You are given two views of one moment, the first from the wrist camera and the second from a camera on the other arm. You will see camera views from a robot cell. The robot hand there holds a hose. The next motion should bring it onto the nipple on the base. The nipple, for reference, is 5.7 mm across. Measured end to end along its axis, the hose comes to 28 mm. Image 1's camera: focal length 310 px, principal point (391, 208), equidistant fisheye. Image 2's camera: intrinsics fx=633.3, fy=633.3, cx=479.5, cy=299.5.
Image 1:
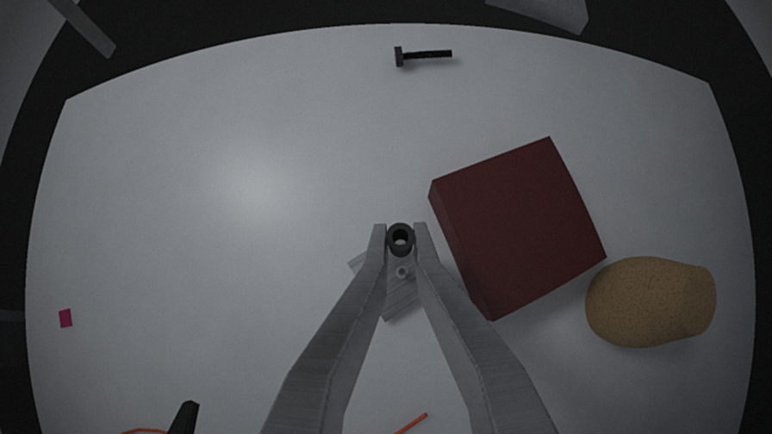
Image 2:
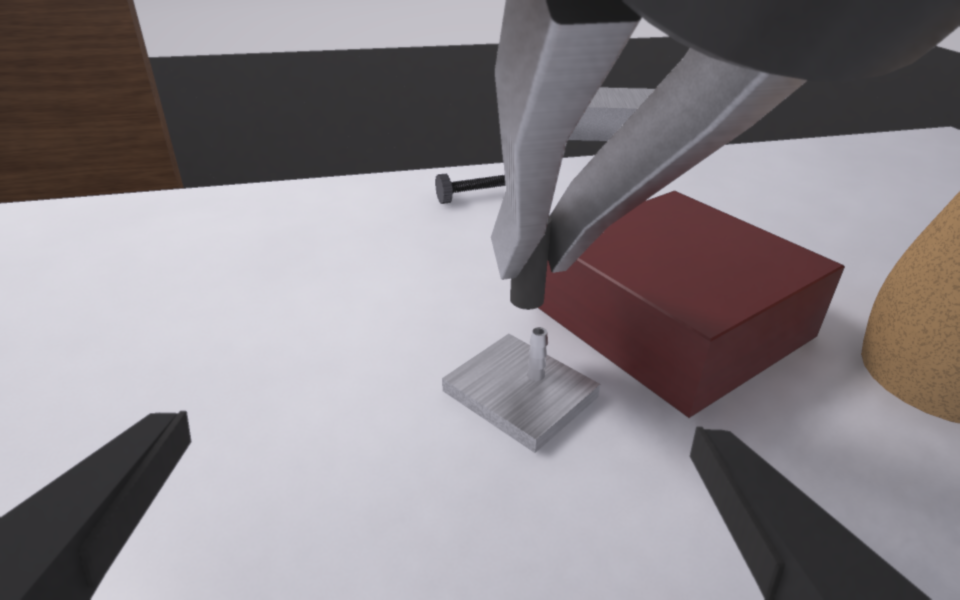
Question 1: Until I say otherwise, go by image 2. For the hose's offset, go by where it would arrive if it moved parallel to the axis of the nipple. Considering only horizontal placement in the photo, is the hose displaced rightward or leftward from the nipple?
It's displaced leftward.
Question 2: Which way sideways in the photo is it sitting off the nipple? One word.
left
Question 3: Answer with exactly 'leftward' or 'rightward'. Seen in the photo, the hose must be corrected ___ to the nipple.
rightward
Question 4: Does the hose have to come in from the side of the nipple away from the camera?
Yes
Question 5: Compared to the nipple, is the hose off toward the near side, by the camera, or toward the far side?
Toward the far side, 10.5 mm.
